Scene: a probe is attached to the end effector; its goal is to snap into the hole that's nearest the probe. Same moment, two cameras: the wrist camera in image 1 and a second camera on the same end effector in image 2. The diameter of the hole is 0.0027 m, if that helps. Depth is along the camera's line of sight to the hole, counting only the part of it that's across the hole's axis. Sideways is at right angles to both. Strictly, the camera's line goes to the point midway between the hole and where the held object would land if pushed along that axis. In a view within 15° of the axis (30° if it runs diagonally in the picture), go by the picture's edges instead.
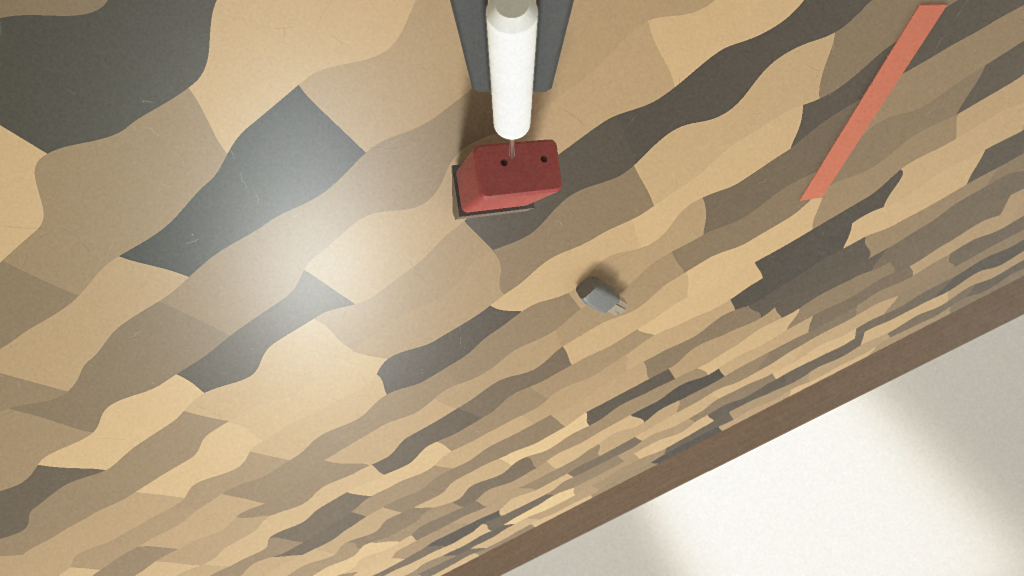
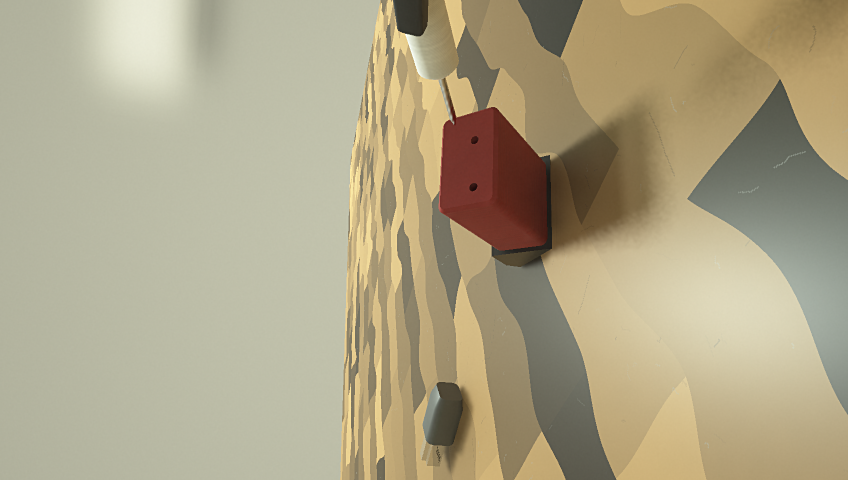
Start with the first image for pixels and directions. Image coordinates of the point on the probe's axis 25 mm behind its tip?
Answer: (512, 117)
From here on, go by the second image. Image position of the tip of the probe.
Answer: (455, 125)
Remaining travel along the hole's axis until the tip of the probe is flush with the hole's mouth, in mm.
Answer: 10 mm
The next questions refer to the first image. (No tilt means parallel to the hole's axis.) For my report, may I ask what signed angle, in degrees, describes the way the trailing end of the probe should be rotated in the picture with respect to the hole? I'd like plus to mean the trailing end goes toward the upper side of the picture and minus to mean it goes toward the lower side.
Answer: -15°
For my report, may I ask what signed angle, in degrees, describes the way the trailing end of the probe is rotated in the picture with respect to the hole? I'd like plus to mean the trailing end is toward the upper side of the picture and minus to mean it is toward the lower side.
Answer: +15°
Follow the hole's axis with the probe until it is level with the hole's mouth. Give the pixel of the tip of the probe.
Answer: (504, 165)
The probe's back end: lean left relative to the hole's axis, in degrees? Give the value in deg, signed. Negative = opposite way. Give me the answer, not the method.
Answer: 15
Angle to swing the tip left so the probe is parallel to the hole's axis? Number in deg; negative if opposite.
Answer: 15
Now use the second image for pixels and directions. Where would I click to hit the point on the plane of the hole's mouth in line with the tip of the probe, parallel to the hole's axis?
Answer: (471, 140)
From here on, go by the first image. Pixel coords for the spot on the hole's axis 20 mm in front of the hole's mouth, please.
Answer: (519, 149)
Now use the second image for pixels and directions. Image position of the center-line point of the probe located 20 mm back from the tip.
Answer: (439, 71)
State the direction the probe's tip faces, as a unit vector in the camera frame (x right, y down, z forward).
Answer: [0.25, 0.52, 0.81]
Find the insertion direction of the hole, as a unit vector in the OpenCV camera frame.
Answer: [0.55, 0.30, 0.78]
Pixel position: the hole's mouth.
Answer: (474, 140)
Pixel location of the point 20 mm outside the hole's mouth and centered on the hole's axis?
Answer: (440, 107)
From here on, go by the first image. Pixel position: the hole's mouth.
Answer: (504, 162)
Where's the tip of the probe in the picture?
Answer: (512, 159)
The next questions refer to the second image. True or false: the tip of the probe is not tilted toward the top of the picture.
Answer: True
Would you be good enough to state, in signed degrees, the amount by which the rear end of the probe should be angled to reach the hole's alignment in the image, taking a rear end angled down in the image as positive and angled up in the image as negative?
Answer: +22°
